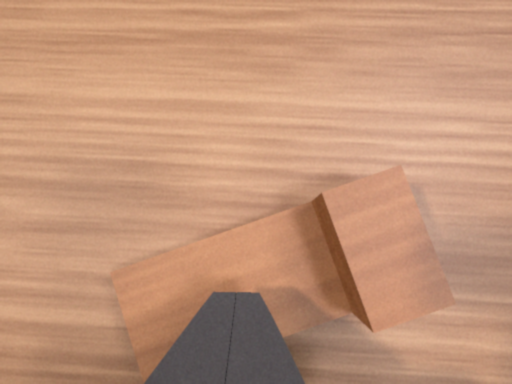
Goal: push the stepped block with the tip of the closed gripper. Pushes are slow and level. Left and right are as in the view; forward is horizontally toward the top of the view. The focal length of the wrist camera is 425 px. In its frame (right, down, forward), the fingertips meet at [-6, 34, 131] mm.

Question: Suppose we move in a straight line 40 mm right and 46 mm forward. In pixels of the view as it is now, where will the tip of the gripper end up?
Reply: [364, 155]

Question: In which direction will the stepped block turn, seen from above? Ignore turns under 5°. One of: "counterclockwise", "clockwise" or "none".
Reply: clockwise

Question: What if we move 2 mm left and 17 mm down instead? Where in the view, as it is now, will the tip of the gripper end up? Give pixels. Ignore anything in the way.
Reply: [234, 294]

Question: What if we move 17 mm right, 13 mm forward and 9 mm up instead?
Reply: [291, 262]
